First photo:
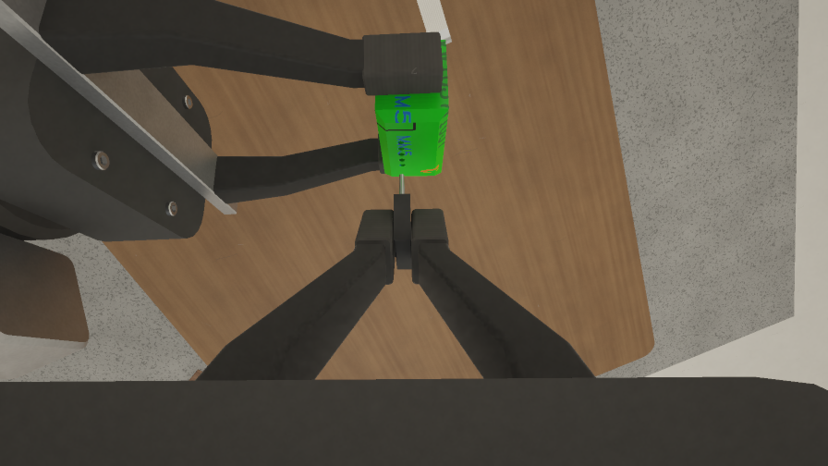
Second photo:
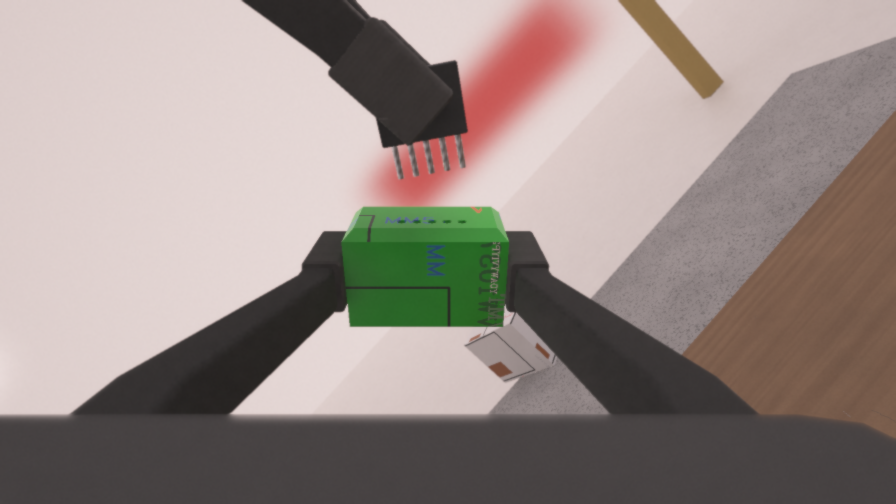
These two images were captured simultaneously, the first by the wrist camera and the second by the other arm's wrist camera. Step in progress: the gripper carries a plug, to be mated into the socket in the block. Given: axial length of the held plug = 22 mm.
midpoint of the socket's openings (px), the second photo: (432, 221)
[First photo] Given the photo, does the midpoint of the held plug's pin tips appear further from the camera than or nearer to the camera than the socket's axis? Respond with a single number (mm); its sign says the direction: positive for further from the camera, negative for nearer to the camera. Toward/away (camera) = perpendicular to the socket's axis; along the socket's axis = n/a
0.1
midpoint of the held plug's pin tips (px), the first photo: (402, 189)
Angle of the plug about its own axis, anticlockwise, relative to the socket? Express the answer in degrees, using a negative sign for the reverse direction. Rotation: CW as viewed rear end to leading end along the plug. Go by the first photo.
0
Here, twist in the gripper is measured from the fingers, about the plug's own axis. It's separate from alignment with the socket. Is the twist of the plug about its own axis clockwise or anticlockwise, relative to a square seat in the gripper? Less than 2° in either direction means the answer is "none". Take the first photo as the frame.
none
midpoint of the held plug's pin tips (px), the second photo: (432, 173)
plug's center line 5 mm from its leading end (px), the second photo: (427, 150)
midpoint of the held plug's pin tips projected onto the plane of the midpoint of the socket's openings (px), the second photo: (432, 221)
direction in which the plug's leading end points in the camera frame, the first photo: [-0.02, -0.88, 0.48]
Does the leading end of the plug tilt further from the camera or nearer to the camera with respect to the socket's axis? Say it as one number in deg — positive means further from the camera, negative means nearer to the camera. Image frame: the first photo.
10
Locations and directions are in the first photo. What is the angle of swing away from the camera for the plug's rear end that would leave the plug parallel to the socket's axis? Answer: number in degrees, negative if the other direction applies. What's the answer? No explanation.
10
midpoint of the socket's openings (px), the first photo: (401, 155)
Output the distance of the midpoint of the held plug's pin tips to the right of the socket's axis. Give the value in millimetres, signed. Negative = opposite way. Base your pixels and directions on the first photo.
0.2
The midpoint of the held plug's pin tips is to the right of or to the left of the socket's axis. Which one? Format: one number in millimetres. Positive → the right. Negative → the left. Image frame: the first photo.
0.2
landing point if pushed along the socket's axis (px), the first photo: (402, 155)
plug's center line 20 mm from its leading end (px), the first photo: (403, 249)
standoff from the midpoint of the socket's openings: 11.5 mm
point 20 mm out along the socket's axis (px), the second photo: (431, 134)
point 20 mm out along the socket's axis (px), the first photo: (401, 216)
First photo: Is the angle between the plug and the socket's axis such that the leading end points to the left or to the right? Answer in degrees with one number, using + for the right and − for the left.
-1
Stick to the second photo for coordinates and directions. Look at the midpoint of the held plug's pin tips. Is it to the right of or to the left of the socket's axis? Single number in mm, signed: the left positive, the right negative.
-0.1
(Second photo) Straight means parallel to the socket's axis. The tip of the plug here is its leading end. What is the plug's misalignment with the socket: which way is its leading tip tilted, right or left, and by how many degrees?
Right, 10 degrees
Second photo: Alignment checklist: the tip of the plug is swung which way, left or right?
right
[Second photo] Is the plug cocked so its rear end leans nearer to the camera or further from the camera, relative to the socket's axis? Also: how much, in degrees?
further, 1°
